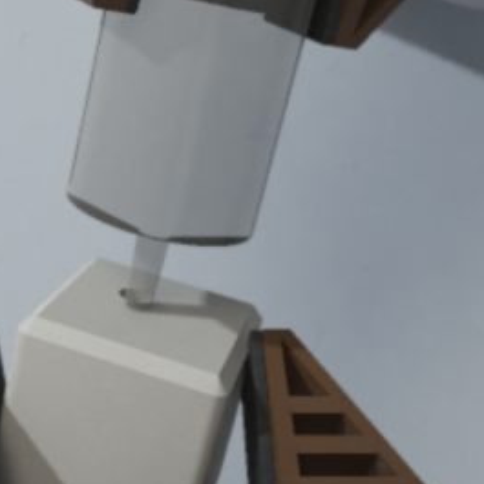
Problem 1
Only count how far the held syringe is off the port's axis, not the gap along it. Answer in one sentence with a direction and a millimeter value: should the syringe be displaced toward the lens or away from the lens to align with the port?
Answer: It should be displaced 3.4 mm away from the lens.
